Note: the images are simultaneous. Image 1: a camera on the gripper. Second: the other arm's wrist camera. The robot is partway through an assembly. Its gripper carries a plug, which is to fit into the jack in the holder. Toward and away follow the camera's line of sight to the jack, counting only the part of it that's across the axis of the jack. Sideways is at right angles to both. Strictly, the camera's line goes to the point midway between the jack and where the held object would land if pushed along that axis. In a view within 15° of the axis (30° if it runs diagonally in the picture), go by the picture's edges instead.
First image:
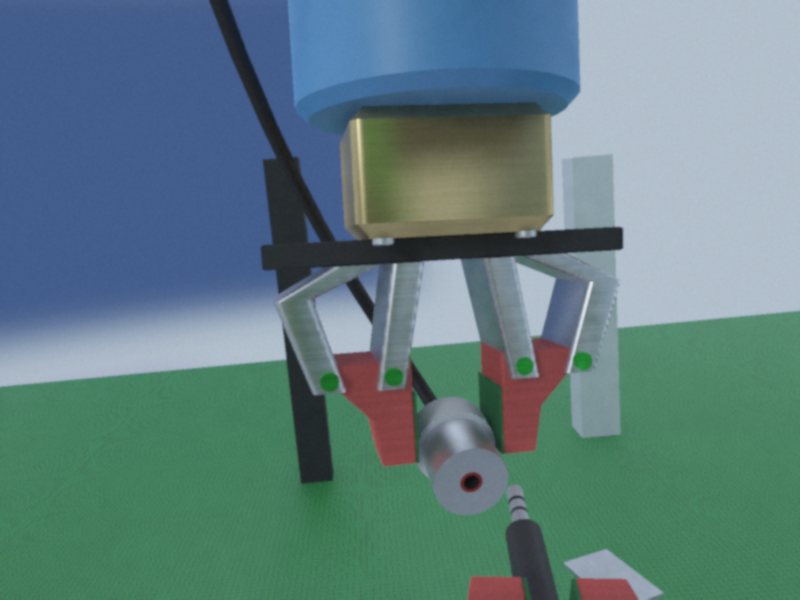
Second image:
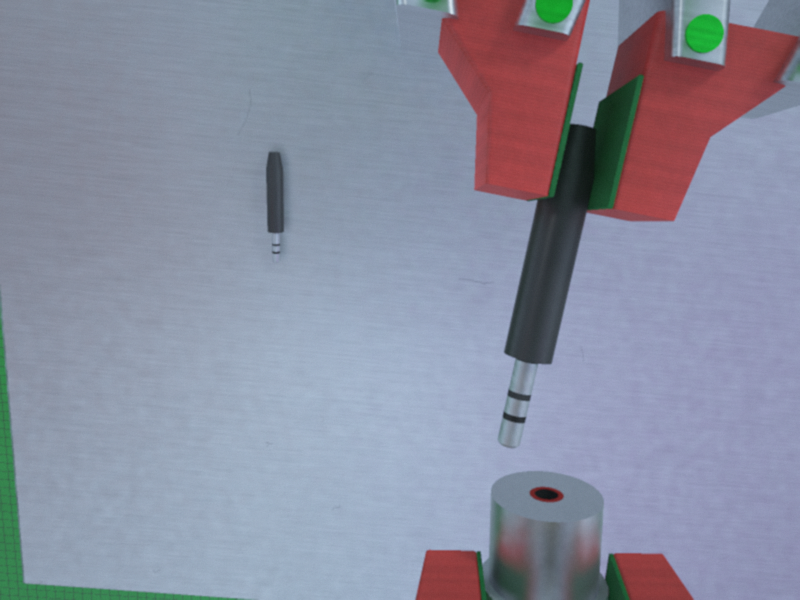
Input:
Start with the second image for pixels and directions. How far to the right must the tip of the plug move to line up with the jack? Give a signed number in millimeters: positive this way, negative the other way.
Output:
6
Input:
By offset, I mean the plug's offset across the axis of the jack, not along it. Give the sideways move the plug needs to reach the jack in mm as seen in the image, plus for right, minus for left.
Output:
+6 mm
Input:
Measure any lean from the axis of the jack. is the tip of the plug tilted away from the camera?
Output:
no
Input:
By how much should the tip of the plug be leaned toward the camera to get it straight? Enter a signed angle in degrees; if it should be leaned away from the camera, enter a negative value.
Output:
-5°
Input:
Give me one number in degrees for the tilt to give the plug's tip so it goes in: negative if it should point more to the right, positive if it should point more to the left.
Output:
-10°
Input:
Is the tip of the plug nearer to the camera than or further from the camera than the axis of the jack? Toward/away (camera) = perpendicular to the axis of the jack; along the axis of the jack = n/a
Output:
Nearer
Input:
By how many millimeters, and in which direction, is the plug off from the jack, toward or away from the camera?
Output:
5 mm toward the camera
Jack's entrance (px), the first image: [471, 482]
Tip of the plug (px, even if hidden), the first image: [514, 489]
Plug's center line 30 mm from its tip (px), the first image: [536, 595]
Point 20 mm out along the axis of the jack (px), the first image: [497, 536]
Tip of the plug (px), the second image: [507, 445]
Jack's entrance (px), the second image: [546, 494]
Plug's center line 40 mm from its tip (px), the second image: [566, 186]
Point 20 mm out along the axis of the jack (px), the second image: [551, 374]
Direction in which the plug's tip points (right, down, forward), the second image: [-0.19, 0.97, 0.12]
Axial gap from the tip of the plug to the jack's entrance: 10 mm
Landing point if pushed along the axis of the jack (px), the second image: [505, 504]
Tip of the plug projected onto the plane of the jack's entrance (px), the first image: [500, 466]
